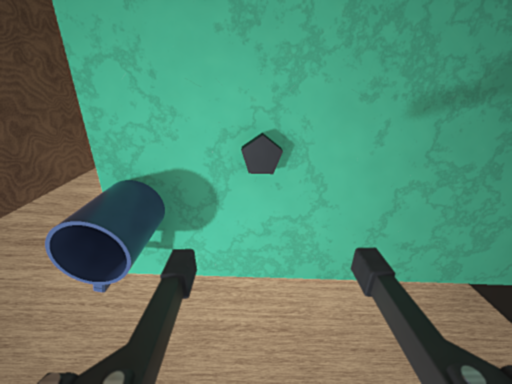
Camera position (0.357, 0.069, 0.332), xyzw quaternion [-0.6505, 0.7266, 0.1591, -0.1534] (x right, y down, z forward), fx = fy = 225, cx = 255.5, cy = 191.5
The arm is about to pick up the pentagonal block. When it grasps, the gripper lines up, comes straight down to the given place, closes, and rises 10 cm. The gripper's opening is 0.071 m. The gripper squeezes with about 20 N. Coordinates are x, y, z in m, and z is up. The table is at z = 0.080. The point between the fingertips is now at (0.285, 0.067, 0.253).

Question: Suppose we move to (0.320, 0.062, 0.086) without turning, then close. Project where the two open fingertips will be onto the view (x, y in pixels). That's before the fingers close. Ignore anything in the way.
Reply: (228, 122) and (296, 122)

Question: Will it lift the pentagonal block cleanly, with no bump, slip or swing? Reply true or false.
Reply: false

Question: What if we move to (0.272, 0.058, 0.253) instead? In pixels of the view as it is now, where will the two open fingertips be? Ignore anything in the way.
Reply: (220, 278) and (369, 276)

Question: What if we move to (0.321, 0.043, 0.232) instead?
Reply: (239, 163) and (391, 163)
